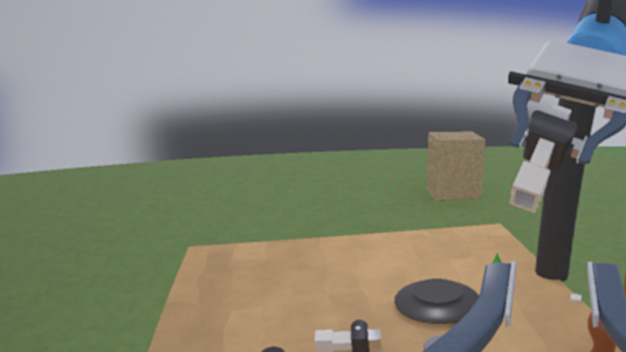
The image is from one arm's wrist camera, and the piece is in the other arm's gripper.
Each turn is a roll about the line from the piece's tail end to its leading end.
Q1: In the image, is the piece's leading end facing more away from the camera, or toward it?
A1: Toward
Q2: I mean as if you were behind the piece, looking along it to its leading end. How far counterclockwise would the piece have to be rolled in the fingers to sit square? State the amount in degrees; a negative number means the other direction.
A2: -8.7
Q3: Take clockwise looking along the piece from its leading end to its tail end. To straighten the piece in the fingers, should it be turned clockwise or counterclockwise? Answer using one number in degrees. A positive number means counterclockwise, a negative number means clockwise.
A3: 8.7
